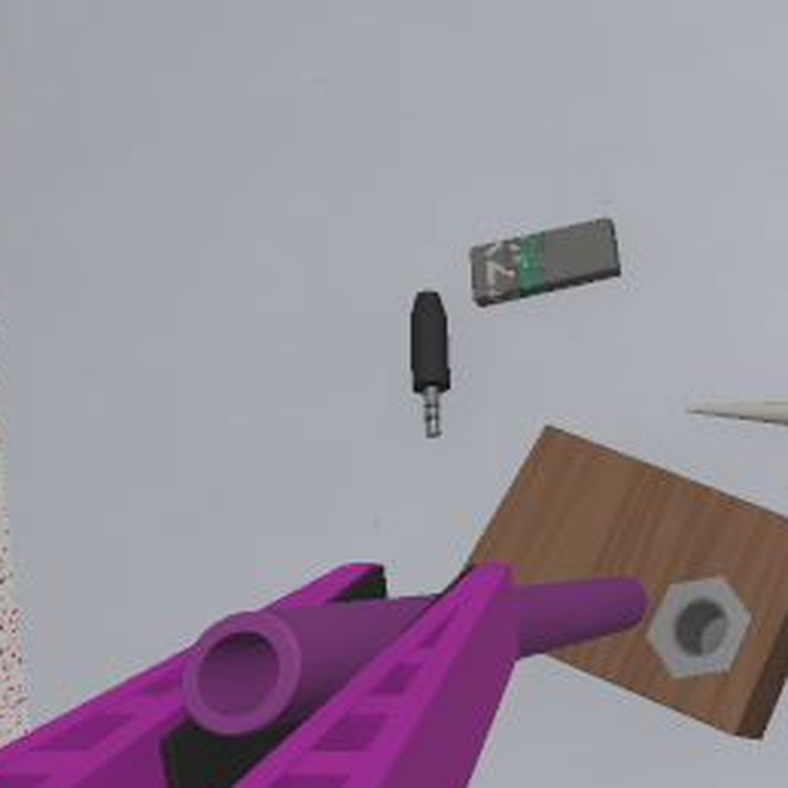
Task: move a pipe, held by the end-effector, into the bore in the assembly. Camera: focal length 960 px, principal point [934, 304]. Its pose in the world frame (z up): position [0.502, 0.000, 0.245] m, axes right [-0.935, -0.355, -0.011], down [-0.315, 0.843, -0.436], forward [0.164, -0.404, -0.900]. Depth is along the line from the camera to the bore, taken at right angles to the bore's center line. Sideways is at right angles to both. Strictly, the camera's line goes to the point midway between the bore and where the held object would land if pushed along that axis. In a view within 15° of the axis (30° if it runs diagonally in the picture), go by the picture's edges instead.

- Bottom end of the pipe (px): [620, 603]
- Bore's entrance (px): [699, 626]
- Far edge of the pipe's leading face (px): [597, 591]
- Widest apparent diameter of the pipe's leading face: 57 px
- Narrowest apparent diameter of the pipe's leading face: 52 px
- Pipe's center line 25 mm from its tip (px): [572, 612]
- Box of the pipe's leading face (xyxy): [594, 576, 647, 631]
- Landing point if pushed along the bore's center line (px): [657, 622]
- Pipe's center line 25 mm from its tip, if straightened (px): [574, 580]
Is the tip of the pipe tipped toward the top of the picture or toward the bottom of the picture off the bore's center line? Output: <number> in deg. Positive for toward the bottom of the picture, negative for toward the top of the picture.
-10.2
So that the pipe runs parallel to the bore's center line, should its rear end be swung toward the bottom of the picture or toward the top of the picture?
Up
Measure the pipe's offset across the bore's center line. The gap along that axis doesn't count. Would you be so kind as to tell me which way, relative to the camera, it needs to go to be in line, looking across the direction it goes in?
Toward the camera
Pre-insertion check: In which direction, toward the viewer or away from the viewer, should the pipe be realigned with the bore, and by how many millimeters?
Toward the viewer, 8.4 mm
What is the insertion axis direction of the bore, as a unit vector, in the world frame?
[0.00, 0.00, -1.00]
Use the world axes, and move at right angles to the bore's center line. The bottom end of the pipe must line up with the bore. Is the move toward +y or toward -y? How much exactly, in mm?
-y, 2.4 mm
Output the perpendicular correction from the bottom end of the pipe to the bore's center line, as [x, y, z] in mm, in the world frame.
[-8.6, -2.4, 0.0]
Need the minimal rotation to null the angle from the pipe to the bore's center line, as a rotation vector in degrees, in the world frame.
[11, 5, 0]
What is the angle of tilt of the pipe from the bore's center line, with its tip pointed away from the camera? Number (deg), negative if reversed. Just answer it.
5.7
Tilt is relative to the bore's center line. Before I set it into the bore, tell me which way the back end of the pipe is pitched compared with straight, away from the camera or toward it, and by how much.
Toward the camera by 5.7°
